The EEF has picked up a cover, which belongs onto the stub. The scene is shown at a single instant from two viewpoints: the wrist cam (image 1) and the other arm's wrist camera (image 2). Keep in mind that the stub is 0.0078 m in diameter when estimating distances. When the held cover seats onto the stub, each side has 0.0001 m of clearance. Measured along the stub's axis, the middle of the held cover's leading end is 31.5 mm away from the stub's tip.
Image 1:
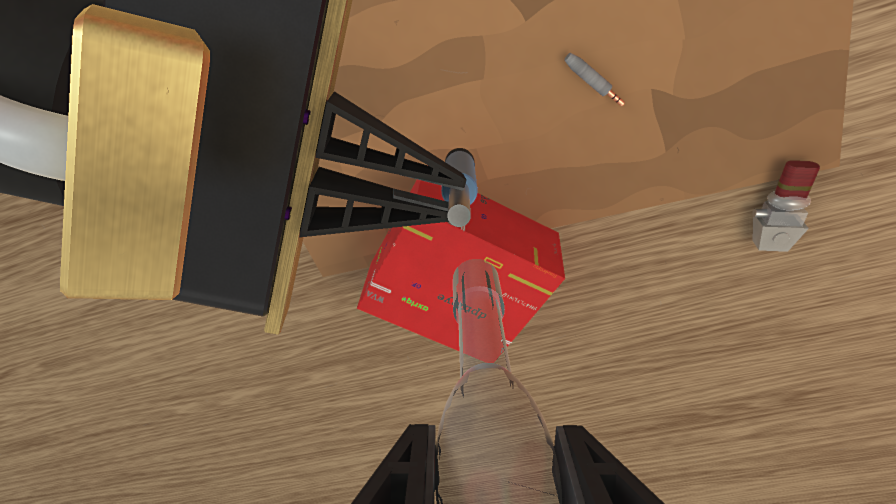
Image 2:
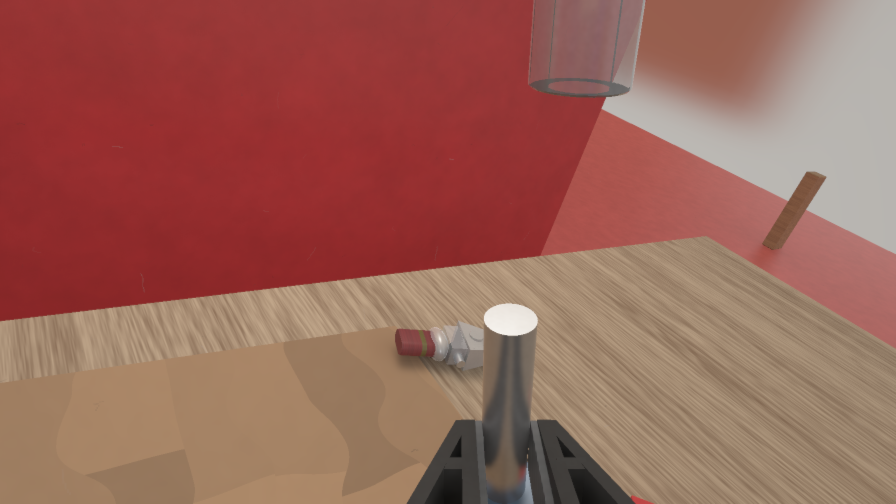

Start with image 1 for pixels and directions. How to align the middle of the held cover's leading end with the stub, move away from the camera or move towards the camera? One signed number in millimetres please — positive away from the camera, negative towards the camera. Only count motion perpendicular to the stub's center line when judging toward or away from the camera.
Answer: -10.3
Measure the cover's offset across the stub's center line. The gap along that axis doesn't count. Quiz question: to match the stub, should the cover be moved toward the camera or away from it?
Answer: Toward it
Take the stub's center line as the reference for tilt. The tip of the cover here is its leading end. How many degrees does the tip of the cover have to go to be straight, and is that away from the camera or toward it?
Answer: 2°, away from the camera
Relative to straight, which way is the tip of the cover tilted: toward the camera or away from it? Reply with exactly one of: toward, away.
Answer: toward
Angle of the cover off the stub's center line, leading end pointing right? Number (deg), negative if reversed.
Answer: -1
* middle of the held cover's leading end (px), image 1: (475, 279)
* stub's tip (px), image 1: (459, 215)
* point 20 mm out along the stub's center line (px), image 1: (458, 234)
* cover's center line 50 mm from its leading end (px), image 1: (486, 380)
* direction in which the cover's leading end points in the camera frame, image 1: [-0.01, -0.35, 0.94]
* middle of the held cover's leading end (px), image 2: (578, 87)
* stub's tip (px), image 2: (510, 318)
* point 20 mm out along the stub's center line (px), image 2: (516, 192)
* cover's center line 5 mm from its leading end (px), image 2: (583, 46)
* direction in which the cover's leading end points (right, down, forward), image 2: [-0.01, 0.89, 0.46]
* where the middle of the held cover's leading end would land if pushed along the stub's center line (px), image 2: (559, 290)
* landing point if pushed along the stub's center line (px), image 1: (473, 244)
